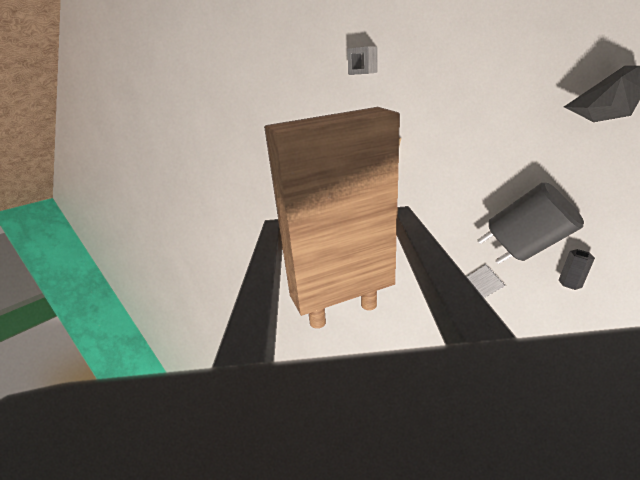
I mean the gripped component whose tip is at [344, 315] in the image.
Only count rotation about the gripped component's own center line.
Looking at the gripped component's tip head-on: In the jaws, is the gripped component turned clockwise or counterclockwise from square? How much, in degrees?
Clockwise, 20°

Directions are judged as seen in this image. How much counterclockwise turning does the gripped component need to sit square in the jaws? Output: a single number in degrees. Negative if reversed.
-20

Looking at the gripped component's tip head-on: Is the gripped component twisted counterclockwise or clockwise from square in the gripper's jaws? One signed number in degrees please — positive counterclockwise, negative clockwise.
-20
